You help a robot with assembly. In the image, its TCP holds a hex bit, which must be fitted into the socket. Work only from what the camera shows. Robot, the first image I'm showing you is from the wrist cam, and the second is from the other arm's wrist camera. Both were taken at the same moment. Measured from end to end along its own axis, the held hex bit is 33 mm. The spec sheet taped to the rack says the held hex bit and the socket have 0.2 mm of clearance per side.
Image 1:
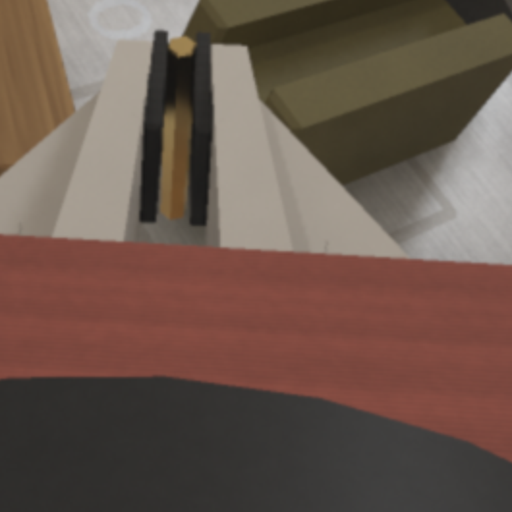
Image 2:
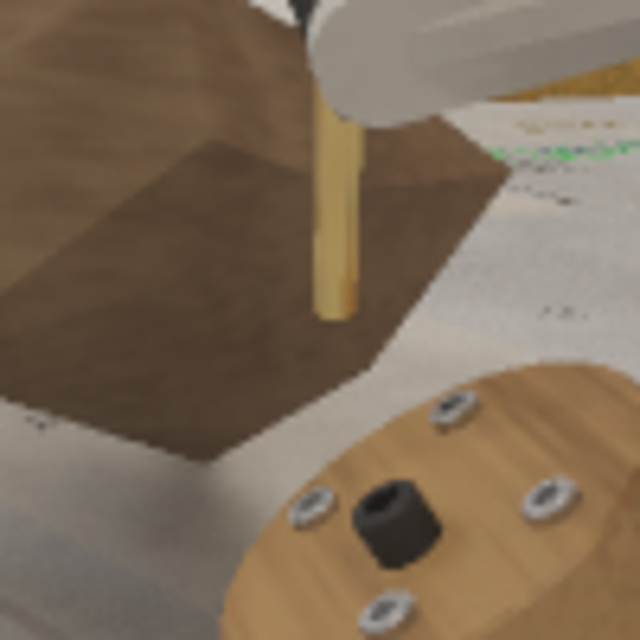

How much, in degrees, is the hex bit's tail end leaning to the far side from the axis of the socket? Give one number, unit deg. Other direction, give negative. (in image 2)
-16

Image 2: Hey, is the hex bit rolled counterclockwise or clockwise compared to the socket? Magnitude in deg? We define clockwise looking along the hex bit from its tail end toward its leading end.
Unclear from this view: somewhere between 10 deg clockwise and 25 deg counterclockwise. I'd look again from closer, or from another side.

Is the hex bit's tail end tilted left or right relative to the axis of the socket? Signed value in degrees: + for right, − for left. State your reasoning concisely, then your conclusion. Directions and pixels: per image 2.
Leading end at (335, 312)
10 mm back along its center line: (337, 214)
If it were straight, that would be at (277, 223)
The difference has a component of 54.3 px right
At about 11.29 px/mm, that's 54.3 / 11.29 = 4.8 mm
Its tail end leans asin(4.8 / 10) = 29° that way, so its leading end points left
Final answer: 29

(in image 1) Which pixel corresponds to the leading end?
(173, 210)

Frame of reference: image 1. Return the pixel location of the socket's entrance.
(138, 307)

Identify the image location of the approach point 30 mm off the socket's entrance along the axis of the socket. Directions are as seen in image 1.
(176, 119)

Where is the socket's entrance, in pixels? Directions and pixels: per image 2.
(381, 501)

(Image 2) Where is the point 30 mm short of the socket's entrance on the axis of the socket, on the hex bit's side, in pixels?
(209, 246)

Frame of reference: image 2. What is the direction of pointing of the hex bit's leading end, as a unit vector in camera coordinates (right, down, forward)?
[-0.08, 0.82, 0.56]

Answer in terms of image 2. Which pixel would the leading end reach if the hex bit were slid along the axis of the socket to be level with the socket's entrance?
(433, 463)

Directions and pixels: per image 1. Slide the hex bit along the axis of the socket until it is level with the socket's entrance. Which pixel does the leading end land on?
(149, 327)
